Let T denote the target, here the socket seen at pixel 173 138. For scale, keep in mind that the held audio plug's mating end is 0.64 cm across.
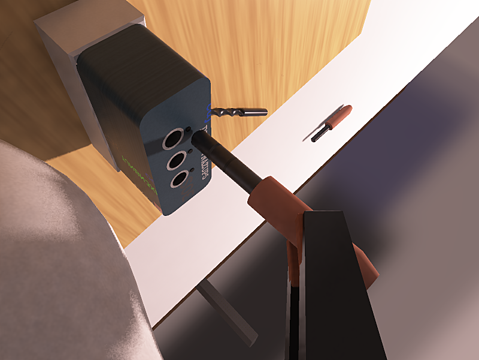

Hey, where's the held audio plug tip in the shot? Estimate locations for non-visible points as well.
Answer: (196, 135)
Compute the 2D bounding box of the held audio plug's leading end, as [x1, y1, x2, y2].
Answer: [191, 130, 201, 141]
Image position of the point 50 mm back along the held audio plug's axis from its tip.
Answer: (309, 232)
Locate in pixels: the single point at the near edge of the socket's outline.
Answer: (169, 135)
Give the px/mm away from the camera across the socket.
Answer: 1.6
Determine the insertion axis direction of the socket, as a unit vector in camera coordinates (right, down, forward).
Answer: [-0.70, -0.64, 0.32]
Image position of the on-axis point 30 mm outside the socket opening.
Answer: (237, 199)
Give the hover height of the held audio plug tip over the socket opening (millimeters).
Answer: 1.5 mm
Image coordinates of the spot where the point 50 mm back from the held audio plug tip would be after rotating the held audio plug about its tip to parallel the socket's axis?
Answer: (307, 236)
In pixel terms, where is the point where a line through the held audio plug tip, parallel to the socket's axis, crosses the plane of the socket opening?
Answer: (193, 133)
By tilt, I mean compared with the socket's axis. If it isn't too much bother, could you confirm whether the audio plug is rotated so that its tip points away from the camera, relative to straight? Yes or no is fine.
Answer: Yes
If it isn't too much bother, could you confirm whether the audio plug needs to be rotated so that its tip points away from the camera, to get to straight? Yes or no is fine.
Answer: No
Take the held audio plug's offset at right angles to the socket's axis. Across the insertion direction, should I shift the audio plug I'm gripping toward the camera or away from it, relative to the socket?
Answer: I should shift it toward the camera.
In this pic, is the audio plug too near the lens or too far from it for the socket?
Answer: Too far
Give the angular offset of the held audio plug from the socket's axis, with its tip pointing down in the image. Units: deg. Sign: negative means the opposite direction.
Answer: 1.4
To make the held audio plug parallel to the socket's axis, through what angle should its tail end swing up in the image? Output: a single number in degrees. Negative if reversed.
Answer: -1.4
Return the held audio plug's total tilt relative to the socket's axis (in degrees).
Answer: 2.8°
